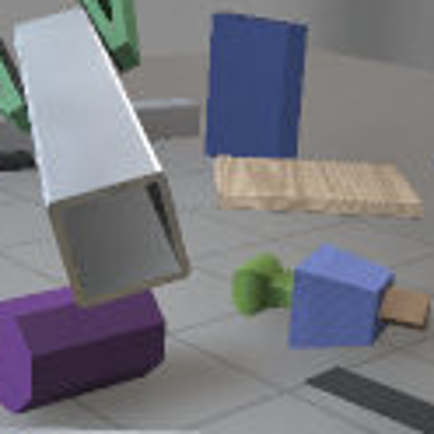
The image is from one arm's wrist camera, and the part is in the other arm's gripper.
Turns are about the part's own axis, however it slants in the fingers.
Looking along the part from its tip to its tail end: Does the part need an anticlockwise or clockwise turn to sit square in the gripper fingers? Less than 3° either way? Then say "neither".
Anticlockwise
